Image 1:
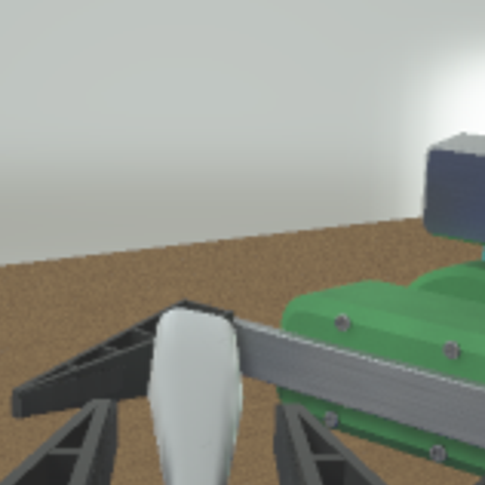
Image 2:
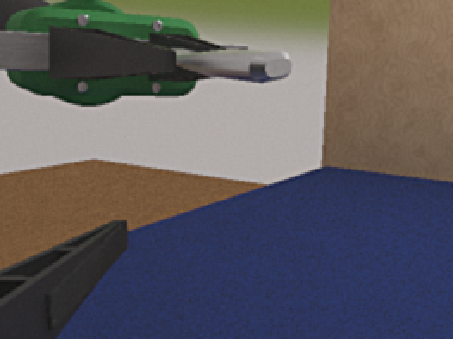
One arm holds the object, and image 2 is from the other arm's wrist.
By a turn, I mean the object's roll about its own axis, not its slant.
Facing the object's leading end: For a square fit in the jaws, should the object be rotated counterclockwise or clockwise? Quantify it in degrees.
clockwise, 11.1°
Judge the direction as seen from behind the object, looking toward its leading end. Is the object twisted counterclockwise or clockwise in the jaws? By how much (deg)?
clockwise, 11.1°
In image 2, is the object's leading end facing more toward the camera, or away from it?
toward
